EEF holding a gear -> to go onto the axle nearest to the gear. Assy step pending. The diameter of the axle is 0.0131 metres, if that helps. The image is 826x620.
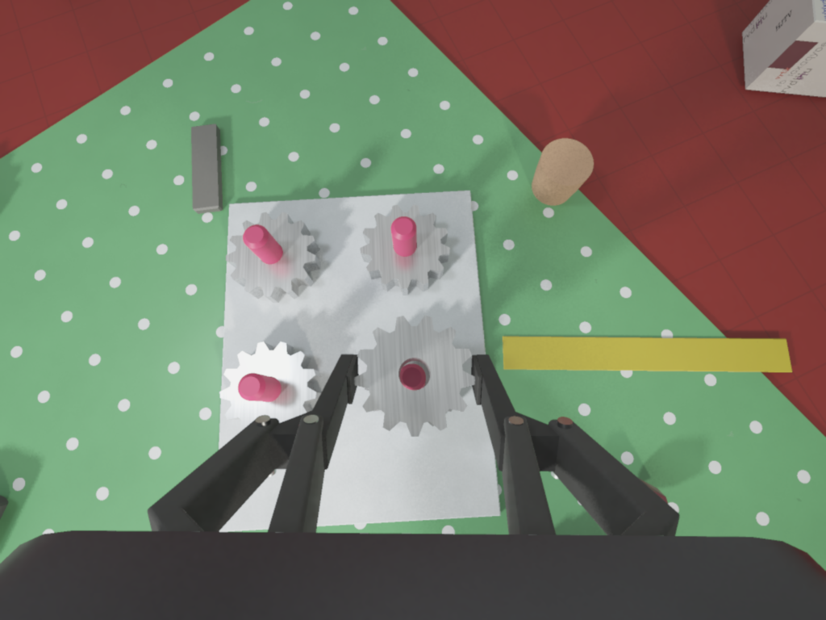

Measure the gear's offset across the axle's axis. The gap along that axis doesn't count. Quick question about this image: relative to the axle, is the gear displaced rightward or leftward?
It's displaced rightward.
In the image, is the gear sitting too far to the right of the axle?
Yes
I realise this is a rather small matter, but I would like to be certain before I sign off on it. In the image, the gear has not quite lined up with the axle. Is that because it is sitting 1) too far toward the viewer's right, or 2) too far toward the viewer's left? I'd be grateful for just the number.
1
